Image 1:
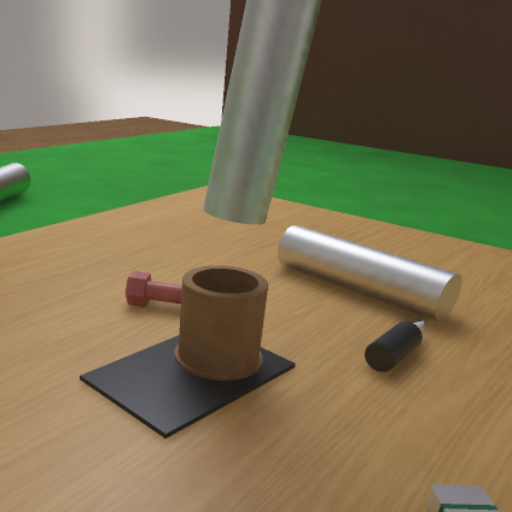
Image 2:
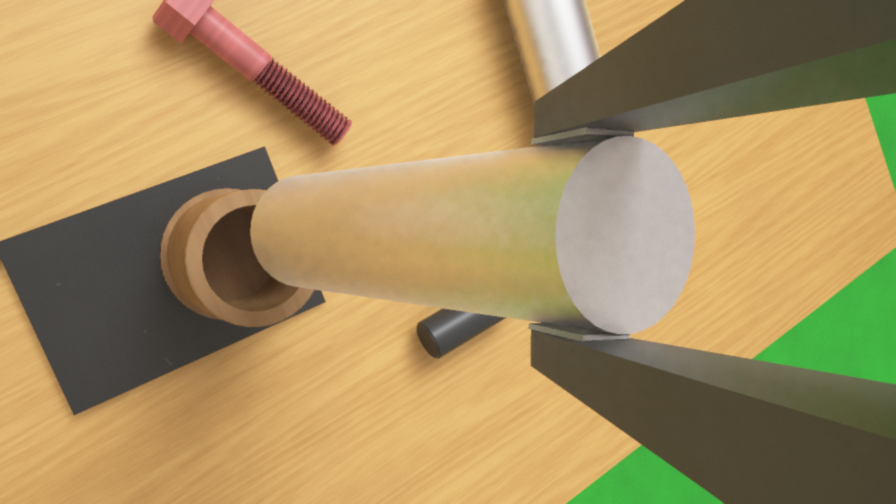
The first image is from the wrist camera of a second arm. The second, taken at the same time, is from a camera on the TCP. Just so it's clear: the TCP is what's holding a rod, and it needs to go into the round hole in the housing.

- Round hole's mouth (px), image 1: (225, 280)
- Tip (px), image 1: (234, 215)
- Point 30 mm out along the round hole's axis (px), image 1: (230, 221)
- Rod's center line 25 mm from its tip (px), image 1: (246, 163)
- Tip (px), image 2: (303, 231)
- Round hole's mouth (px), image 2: (256, 258)
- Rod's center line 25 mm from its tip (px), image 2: (346, 231)
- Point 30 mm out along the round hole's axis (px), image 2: (281, 262)
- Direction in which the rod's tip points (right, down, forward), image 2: [-0.56, -0.03, 0.83]
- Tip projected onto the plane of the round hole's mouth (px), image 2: (276, 231)
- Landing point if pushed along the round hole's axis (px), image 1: (228, 273)

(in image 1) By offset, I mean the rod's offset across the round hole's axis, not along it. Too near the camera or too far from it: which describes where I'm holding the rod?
Too far from it.

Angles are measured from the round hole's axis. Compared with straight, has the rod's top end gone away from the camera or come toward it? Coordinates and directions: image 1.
Away

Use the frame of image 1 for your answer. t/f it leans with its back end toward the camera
false

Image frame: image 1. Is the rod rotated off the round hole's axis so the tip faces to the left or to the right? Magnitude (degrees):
7.6° left

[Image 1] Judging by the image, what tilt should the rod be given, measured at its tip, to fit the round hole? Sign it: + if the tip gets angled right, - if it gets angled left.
7.6°
